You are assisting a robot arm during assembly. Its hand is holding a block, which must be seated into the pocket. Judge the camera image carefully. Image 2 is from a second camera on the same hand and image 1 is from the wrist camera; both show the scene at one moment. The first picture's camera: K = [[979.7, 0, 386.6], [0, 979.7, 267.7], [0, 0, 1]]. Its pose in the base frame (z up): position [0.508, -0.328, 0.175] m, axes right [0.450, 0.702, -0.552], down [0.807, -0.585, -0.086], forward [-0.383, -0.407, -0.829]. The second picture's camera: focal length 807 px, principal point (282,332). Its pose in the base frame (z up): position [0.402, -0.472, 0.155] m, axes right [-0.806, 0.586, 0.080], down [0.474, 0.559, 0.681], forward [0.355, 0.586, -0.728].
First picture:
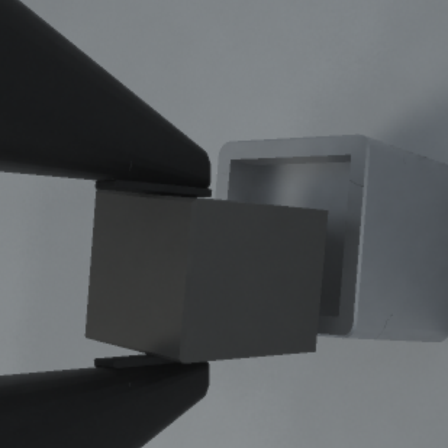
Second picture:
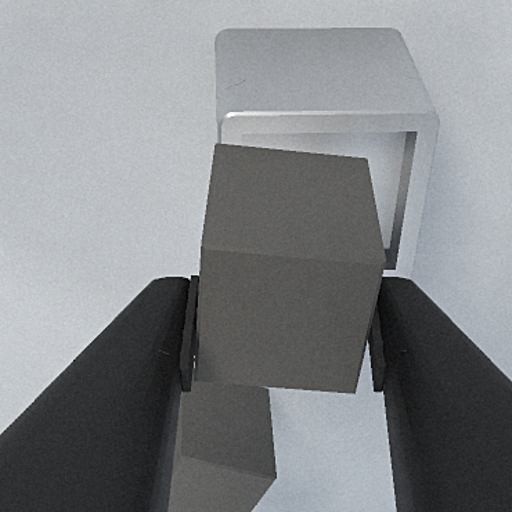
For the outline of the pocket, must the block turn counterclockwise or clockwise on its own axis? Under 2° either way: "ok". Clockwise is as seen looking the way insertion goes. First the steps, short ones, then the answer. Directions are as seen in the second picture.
Across its leading end, its midline runs from (214,208) to (351,221)
Matched to the pocket, that would run from (214,213) to (352,216)
So it's rolled about 5° clockwise
Answer: counterclockwise
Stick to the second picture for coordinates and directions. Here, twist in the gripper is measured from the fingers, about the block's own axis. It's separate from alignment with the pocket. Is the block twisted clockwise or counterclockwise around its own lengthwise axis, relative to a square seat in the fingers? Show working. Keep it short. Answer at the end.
Across its leading end, its midline runs from (214,208) to (351,221)
Square in the fingers, that would run from (214,215) to (352,215)
So it's rolled about 6° clockwise
Answer: clockwise
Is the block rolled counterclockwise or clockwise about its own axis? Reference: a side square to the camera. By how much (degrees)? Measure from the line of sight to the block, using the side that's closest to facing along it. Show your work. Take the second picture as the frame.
Across its leading end, its midline runs from (214,208) to (351,221)
Square to the camera, that would run from (214,215) to (352,214)
So it's rolled about 7° clockwise
Answer: clockwise, 7°
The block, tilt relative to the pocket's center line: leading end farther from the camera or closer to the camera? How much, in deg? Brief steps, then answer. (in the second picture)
If it were straight, the block would be seen about 35° from end-on
It's seen about 31° from end-on
Its back end leans 35 - 31 = 4° closer to the camera, so its leading end points farther from the camera
Answer: farther, 4°
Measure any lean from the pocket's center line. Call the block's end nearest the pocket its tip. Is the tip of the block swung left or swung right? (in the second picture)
It's swung right.
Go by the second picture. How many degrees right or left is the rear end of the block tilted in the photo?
4° left.
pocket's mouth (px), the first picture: (282,234)
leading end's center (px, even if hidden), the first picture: (273,273)
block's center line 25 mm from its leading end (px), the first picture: (152,272)
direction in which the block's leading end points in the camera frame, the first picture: [0.61, 0.01, 0.79]
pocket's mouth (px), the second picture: (324,207)
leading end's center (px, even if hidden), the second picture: (283,215)
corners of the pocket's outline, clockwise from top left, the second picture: (241,134), (417,131), (395,269), (242,273)
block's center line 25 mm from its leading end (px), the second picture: (283,312)
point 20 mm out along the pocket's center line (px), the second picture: (341,287)
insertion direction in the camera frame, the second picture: [-0.08, -0.68, 0.73]
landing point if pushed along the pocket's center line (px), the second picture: (282,209)
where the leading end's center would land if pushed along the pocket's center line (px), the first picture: (279,274)
